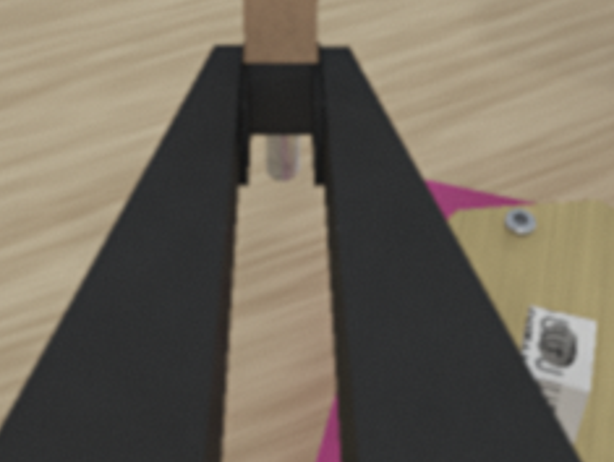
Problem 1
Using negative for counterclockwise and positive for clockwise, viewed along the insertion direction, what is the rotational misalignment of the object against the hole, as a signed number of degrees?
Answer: -16°
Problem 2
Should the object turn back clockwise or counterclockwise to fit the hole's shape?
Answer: clockwise
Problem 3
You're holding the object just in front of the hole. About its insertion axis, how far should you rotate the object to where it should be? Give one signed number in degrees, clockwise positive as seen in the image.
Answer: +16°
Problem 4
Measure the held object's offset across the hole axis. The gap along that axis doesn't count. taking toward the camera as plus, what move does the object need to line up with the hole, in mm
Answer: +14.3 mm
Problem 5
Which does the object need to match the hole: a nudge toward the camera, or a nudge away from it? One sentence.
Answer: It needs a nudge toward the camera.
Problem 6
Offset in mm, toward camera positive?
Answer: -14.3 mm
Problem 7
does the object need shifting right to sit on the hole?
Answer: yes
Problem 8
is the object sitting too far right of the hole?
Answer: no
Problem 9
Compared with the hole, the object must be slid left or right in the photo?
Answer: Right
